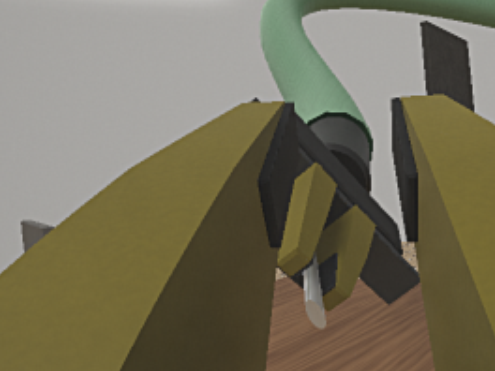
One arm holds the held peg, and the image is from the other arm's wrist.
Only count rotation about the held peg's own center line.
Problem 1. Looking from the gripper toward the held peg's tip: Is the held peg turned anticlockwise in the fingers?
Yes
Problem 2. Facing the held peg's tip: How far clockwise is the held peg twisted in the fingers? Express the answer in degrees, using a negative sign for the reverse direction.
+19
